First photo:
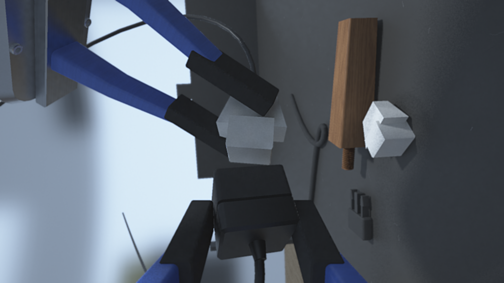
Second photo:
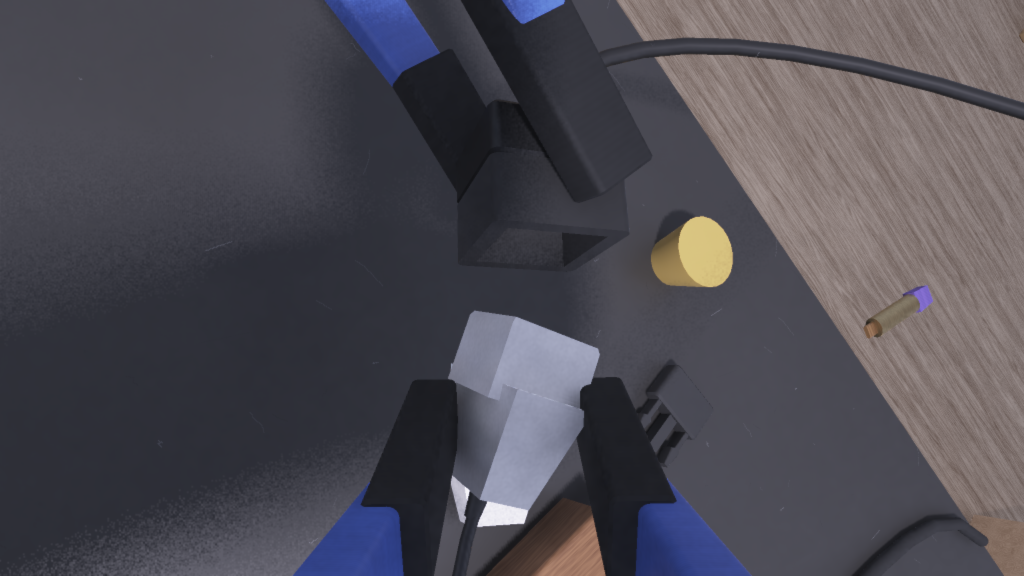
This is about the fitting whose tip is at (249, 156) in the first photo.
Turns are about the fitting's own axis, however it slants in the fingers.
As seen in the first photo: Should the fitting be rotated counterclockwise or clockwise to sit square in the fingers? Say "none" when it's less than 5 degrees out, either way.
clockwise

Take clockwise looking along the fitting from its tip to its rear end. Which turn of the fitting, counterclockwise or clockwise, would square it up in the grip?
clockwise

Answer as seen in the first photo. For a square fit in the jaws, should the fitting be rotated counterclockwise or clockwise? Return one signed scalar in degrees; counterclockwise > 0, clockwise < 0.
-29

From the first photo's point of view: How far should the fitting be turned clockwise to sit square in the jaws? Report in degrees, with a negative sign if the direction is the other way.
29
